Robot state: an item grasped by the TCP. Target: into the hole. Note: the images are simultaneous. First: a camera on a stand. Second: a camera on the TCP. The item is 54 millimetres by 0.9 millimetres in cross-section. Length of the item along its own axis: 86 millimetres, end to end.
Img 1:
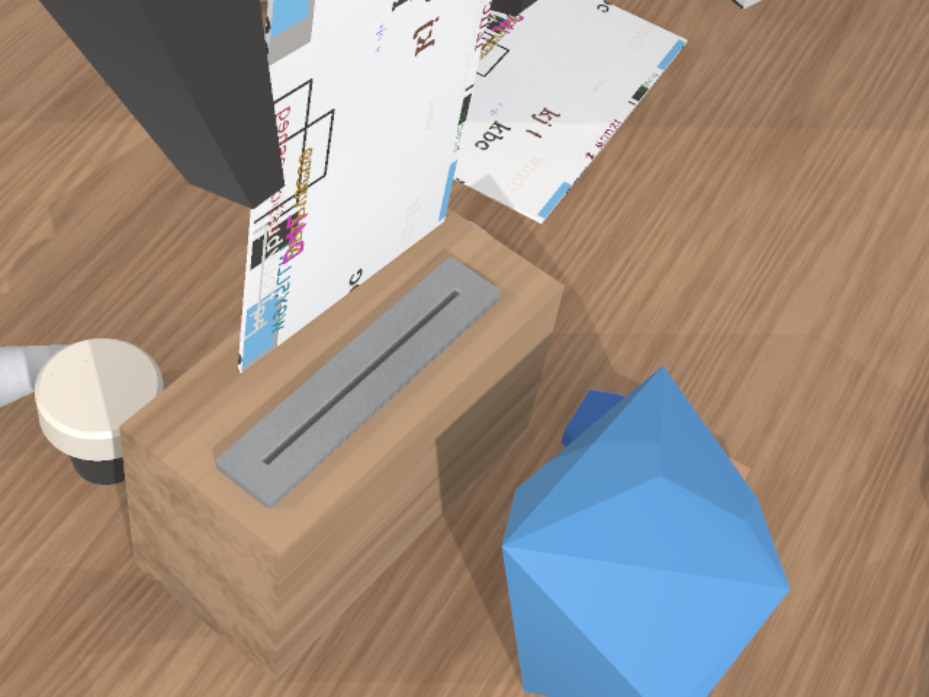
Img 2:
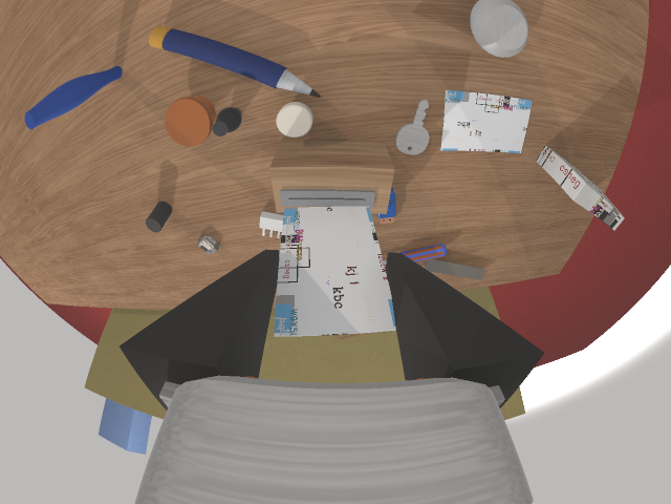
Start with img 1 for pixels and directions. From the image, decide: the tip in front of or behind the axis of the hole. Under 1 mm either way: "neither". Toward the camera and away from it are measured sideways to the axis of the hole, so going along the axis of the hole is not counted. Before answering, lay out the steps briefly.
Img 1: tip at [346, 292], hole at [366, 371]
Img 2: tip at [326, 207], hole at [327, 198]
Let g be the gap along the axis, d the offset away from img 1's camera, and s the offset to the right in img 1
s ≈ -4.9 mm
In img 1 it looks 13.6 mm out along the axis: 0.6 g + 0.8 d + 0.01 s = 13.6
In img 2 it looks 5.2 mm out along the axis: 0.59 g - 0.51 d + 0.63 s = 5.2
Solving: g = 17.5 mm, d = 4.0 mm
Answer: behind
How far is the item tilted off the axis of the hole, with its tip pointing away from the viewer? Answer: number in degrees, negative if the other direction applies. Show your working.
Tip at [346, 292]
50 mm back along its center line: [381, 71]
If it were straight, that would be at [364, 82]
The difference has a component of 13.0 px away from the viewer
At about 4.46 px/mm, that's 13.0 / 4.46 = 2.9 mm
Its tail end leans asin(2.9 / 50) = 3° that way, so its tip points toward the viewer
Answer: -3
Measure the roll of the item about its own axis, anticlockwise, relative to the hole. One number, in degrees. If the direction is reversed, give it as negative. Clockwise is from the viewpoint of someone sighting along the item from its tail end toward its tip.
-1
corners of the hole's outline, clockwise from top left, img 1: [266, 456], [451, 291], [457, 295], [271, 460]
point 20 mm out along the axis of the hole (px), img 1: [373, 303]
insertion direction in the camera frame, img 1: [-0.11, 0.61, 0.78]
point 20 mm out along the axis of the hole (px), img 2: [326, 217]
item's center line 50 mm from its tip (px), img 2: [332, 268]
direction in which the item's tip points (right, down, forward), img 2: [-0.07, -0.74, 0.67]
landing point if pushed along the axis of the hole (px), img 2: [327, 191]
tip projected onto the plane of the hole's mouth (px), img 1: [341, 352]
